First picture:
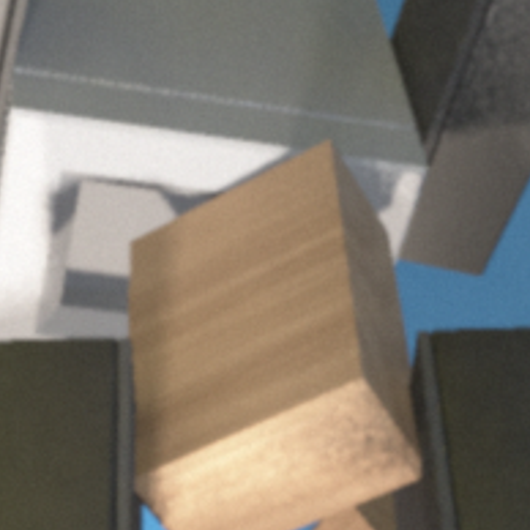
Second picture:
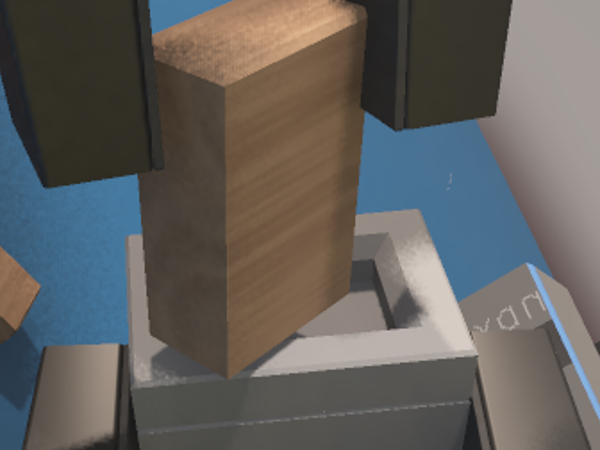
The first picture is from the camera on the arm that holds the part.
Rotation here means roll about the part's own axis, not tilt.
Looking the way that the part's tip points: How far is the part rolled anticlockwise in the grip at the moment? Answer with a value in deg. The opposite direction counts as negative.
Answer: 30
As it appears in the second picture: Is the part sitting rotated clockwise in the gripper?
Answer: no
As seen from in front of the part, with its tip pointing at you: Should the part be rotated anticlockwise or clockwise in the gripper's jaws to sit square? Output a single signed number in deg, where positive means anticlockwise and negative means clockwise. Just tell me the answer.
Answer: 30
